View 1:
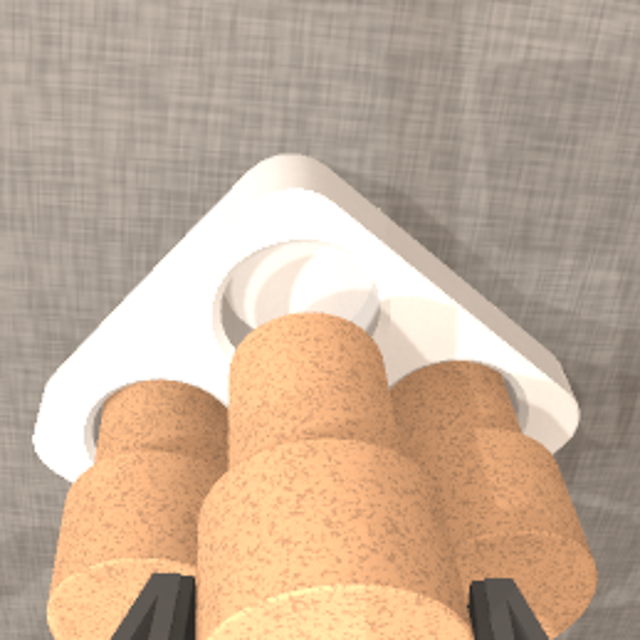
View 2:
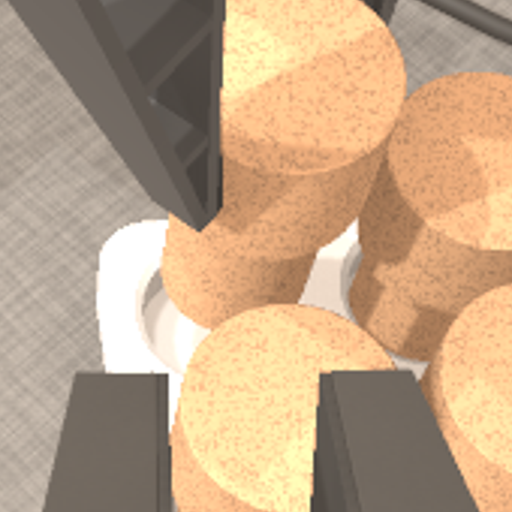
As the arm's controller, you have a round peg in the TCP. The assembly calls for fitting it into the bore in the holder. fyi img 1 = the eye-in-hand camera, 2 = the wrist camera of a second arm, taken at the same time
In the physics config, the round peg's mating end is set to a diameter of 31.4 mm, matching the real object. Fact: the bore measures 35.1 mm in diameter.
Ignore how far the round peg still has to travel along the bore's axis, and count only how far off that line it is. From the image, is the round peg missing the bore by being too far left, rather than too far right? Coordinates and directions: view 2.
No
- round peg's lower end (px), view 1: (307, 376)
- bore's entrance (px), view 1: (301, 317)
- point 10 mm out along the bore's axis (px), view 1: (303, 344)
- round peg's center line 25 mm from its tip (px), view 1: (315, 461)
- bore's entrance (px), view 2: (219, 307)
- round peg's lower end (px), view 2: (233, 269)
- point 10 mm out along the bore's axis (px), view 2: (224, 287)
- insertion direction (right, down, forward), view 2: [-0.05, 0.42, 0.91]
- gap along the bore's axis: 19.5 mm
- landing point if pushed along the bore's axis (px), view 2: (223, 310)
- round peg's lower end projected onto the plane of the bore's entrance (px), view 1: (301, 321)
